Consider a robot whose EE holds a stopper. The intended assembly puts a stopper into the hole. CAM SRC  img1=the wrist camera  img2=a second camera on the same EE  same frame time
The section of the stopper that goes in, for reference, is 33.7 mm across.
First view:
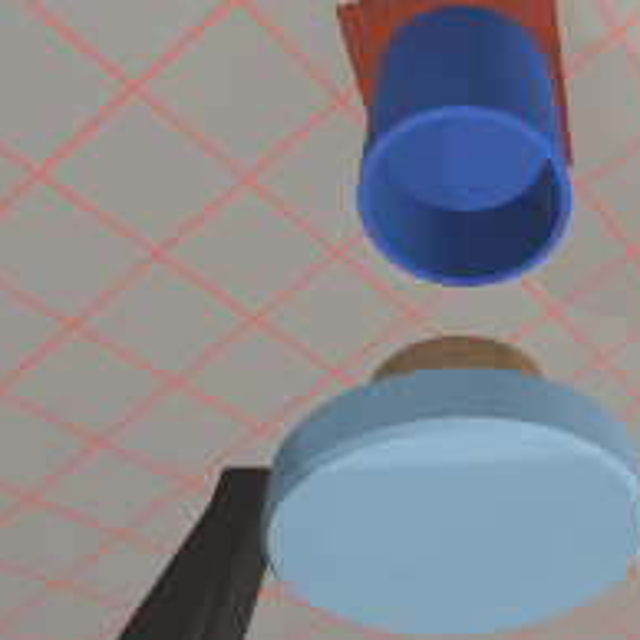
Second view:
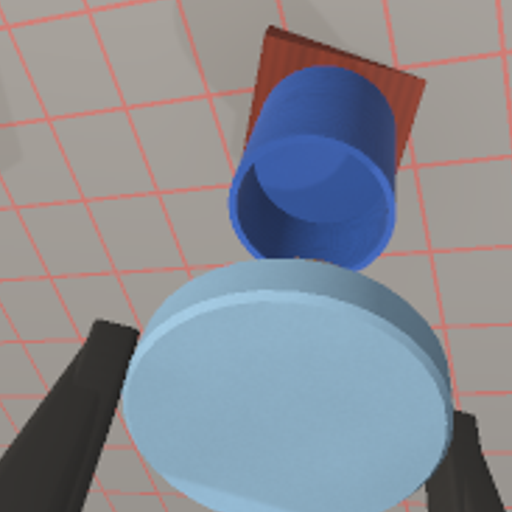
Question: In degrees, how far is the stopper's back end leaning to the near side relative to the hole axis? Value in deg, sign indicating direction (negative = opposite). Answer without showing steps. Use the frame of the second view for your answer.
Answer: 1
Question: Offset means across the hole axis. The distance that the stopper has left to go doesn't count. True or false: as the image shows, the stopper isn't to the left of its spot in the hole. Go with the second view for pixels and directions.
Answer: True
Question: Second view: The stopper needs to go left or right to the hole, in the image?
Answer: Left
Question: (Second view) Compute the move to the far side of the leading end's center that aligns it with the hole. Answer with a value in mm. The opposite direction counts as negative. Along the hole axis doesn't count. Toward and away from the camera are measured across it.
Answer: 4.6
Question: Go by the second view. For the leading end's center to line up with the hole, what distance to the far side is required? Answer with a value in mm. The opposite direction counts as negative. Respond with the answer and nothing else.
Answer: 4.6
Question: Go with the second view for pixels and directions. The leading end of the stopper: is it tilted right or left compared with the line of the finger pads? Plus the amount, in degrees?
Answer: Right, 5°
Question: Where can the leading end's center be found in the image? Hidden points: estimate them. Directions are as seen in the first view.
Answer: (459, 399)
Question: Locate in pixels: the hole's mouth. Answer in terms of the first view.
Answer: (466, 204)
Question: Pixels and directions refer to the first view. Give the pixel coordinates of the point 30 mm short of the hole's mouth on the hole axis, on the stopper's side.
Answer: (467, 316)
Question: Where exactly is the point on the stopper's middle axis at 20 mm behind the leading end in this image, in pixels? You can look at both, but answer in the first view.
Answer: (460, 518)
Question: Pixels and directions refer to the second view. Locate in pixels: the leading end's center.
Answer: (306, 320)
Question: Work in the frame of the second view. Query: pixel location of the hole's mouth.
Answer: (312, 213)
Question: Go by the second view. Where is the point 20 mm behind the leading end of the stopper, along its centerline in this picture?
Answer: (291, 406)
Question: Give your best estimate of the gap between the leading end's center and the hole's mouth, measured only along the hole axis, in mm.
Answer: 42.5 mm
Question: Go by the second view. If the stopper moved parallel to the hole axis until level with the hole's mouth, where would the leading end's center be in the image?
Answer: (327, 197)
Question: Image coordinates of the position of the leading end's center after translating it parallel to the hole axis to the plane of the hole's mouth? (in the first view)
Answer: (458, 228)
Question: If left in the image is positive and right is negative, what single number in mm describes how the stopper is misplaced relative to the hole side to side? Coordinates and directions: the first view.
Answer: +1.4 mm
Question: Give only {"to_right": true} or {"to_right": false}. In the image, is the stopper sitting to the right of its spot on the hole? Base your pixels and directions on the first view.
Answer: {"to_right": false}
